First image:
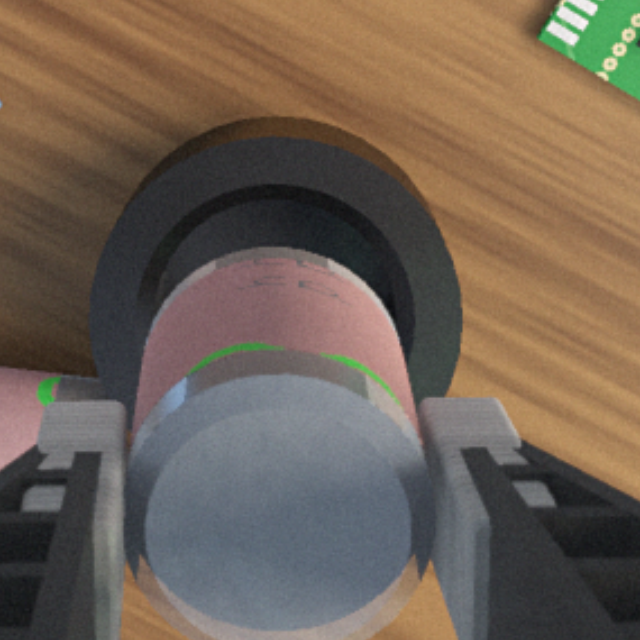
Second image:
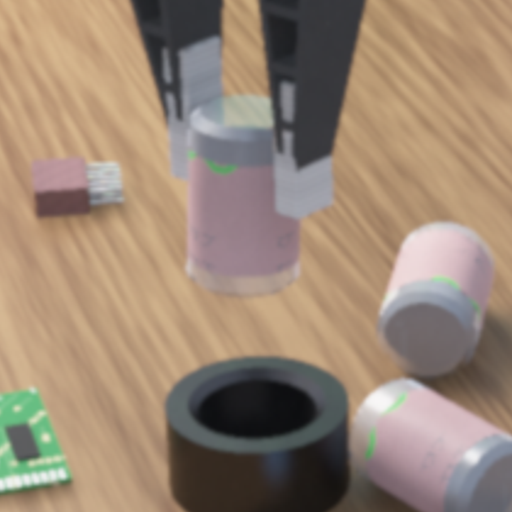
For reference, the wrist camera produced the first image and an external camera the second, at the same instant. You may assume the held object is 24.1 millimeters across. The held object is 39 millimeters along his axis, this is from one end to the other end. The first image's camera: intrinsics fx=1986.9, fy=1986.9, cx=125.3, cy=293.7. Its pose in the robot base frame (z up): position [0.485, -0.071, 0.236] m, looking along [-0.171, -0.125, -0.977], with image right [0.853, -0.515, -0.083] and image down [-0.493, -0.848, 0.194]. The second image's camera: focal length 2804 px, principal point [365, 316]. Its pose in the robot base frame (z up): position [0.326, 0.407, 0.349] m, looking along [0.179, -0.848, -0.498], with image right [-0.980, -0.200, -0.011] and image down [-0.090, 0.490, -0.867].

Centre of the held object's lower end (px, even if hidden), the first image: [271, 364]
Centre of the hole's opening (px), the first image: [274, 322]
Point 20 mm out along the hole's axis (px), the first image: [272, 363]
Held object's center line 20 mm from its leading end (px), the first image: [274, 442]
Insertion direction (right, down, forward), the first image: [0.08, -0.19, 0.98]
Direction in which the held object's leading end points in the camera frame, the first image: [0.06, -0.30, 0.95]
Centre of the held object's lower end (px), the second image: [242, 279]
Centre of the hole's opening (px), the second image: [257, 402]
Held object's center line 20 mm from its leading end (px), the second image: [245, 193]
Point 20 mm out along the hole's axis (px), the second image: [254, 325]
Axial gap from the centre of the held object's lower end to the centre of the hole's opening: 32.7 mm
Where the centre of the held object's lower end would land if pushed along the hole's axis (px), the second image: [247, 407]
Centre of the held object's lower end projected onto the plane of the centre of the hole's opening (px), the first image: [275, 296]

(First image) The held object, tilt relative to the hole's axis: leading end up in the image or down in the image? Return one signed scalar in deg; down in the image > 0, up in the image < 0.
-6

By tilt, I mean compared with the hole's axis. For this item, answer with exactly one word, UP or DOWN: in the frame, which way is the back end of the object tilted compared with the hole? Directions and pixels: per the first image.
DOWN

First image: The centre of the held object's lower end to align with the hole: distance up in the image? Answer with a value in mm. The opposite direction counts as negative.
-2.9

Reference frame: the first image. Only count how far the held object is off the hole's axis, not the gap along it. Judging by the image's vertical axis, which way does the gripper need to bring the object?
Down

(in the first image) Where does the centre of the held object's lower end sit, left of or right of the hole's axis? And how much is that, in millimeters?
0.1 mm right

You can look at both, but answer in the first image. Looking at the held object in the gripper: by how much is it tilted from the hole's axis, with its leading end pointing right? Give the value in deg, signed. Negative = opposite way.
-1

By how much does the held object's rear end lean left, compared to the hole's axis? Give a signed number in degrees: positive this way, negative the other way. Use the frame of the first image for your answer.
-1
